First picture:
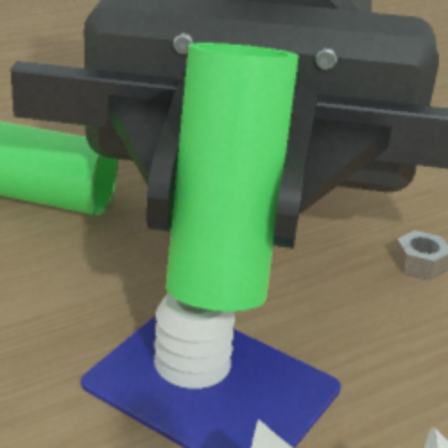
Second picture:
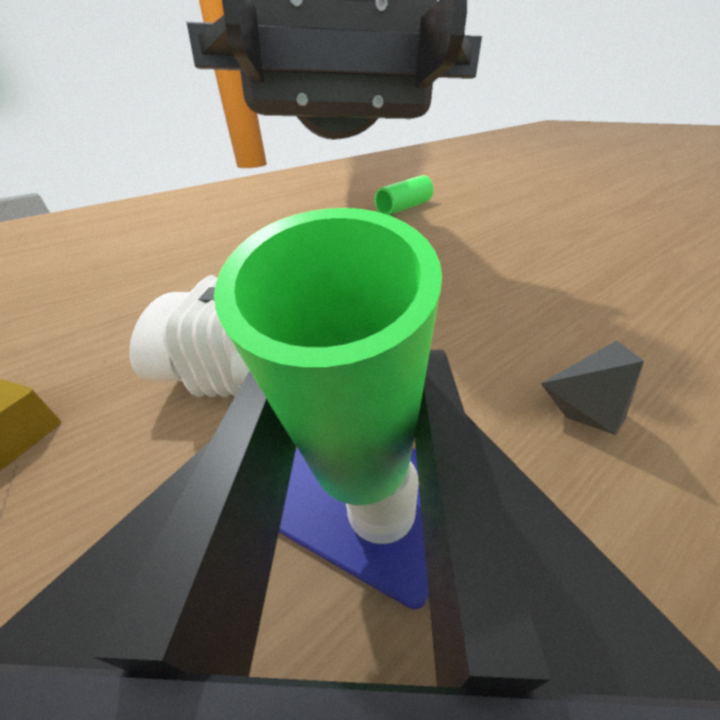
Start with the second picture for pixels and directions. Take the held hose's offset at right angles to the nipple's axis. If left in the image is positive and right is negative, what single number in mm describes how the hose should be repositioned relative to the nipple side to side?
-4.2 mm
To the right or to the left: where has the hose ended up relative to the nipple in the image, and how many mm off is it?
To the left, 4.2 mm
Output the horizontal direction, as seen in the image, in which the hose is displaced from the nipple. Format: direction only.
left
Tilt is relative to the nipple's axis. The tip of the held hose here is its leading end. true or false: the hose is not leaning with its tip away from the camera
false
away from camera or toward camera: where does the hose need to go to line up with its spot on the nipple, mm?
toward camera, 1.5 mm
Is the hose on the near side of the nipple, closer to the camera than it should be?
No
